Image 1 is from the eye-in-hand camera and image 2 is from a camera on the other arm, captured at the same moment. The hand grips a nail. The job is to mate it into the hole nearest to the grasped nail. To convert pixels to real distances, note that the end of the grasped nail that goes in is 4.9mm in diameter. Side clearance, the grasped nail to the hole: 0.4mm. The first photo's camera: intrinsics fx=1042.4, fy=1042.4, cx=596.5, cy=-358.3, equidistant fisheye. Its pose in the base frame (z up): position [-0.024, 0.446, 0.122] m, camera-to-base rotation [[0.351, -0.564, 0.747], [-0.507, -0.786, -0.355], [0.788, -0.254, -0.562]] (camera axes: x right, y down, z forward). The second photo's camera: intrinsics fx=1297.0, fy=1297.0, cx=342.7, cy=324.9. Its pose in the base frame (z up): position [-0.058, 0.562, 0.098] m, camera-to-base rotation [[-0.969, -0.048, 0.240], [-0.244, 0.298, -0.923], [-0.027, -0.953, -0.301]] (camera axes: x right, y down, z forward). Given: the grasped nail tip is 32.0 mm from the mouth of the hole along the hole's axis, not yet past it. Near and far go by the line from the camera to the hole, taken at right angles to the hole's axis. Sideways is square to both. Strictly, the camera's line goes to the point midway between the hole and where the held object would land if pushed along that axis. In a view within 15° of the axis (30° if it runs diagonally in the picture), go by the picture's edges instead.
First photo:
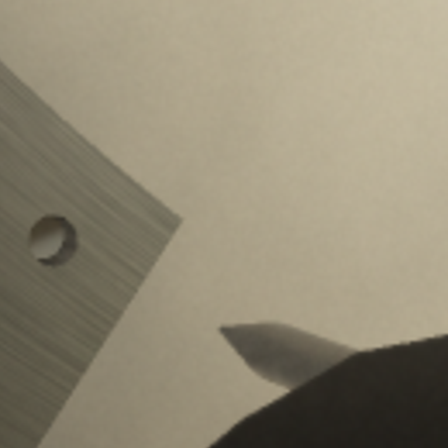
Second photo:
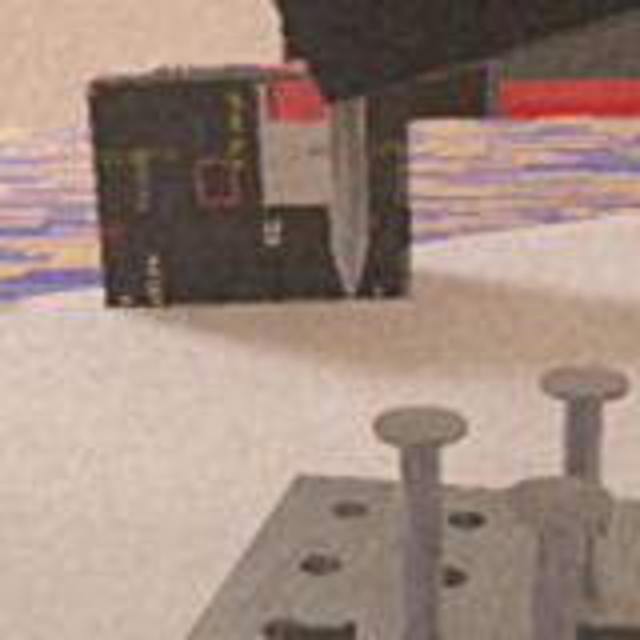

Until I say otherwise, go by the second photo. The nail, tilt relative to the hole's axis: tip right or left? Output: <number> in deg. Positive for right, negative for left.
0
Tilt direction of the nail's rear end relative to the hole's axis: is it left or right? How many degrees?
0°
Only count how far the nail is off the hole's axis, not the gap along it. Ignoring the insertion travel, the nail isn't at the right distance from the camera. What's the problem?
It's too far from the camera.
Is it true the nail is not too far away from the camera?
No
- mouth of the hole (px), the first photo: (53, 240)
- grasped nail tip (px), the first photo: (222, 329)
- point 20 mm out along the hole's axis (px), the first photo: (140, 284)
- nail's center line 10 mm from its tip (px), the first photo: (294, 359)
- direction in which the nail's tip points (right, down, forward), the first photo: [-0.78, 0.26, 0.56]
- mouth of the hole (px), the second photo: (351, 510)
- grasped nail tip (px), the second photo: (351, 297)
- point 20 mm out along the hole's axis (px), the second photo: (347, 381)
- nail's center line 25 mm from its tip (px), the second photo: (345, 118)
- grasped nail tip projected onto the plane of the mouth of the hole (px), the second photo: (356, 505)
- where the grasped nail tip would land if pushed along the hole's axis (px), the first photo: (63, 253)
